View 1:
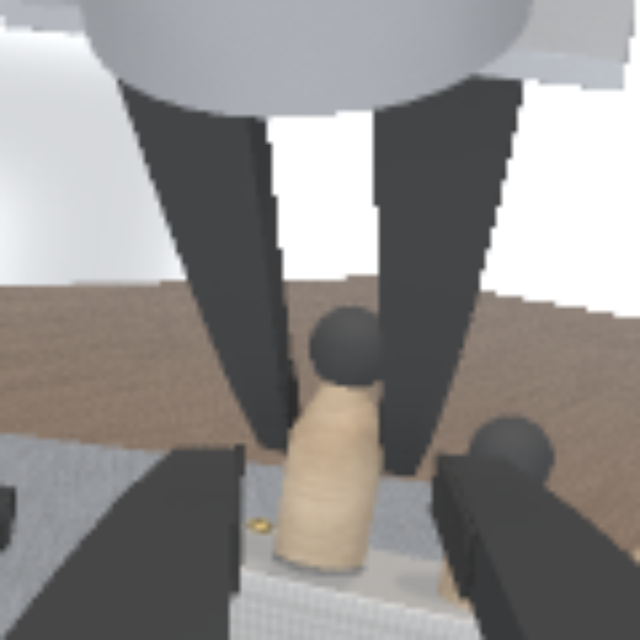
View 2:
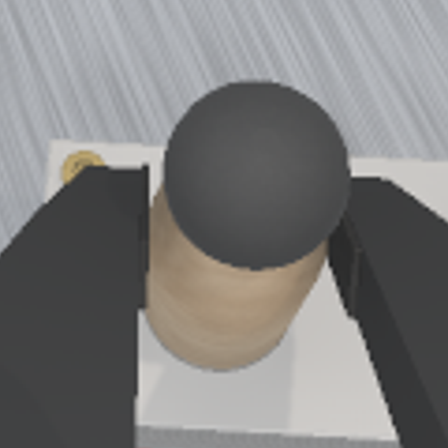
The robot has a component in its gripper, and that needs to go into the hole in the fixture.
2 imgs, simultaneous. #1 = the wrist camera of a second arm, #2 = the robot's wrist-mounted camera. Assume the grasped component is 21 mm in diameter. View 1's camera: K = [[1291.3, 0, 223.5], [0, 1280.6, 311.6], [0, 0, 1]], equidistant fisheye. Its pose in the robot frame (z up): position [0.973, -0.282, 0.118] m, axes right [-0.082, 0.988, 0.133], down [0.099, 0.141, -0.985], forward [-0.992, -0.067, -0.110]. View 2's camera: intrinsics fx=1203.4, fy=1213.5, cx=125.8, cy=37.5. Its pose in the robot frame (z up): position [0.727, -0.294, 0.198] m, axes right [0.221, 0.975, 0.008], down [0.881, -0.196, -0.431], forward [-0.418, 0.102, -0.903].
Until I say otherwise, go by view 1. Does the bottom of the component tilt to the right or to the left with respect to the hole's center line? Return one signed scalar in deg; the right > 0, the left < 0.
0.0
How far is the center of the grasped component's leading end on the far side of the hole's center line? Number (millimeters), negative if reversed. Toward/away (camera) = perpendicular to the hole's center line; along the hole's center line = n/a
0.0
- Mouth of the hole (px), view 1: (318, 562)
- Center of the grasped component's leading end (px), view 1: (319, 555)
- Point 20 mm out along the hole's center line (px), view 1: (331, 478)
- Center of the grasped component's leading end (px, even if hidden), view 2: (218, 290)
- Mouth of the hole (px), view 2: (217, 293)
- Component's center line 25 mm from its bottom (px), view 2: (235, 239)
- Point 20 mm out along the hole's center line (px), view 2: (230, 253)
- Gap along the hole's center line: 1.7 mm
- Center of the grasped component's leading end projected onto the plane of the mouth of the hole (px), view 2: (217, 293)
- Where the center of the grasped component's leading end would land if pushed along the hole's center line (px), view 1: (318, 562)
